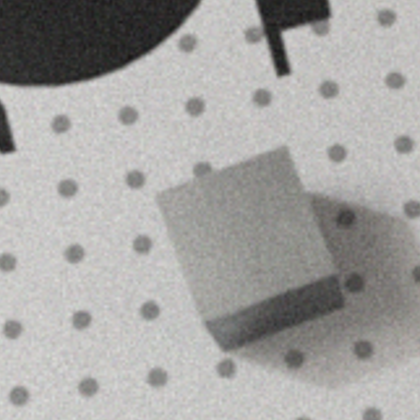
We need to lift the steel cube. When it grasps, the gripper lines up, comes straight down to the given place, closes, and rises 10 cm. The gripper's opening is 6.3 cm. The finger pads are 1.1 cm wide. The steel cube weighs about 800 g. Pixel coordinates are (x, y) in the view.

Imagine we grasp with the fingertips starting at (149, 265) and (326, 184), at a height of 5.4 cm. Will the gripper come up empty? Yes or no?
Yes
